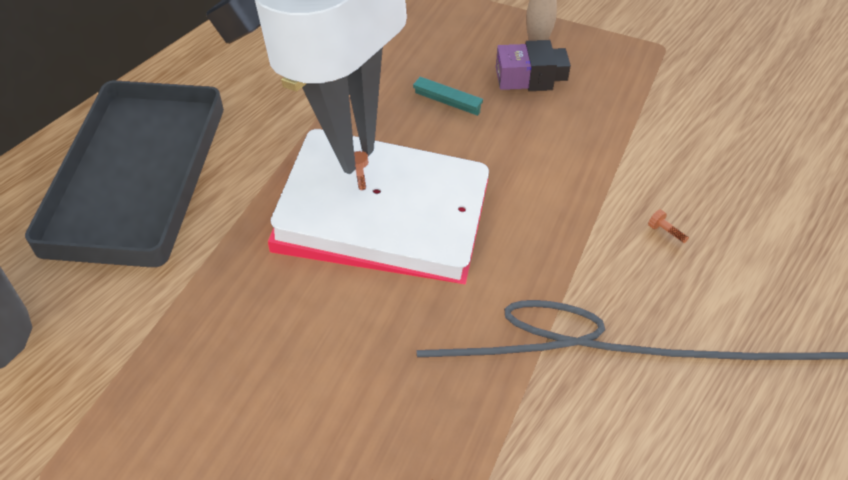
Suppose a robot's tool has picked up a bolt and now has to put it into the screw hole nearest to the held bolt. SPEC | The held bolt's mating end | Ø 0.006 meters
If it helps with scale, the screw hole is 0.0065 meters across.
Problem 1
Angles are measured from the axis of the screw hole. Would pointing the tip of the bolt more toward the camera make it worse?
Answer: Yes

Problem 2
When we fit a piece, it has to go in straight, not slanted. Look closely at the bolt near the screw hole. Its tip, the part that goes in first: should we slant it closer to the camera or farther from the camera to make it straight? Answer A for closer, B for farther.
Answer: B

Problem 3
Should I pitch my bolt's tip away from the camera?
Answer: Yes.

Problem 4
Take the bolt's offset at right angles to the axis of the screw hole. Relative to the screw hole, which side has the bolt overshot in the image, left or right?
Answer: Left

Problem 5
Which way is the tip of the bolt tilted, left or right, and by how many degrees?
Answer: Right, 9 degrees

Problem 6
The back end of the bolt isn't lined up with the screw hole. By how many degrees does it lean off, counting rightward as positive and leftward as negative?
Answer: -9°

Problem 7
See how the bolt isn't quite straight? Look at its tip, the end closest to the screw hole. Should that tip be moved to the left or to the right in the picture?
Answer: Left
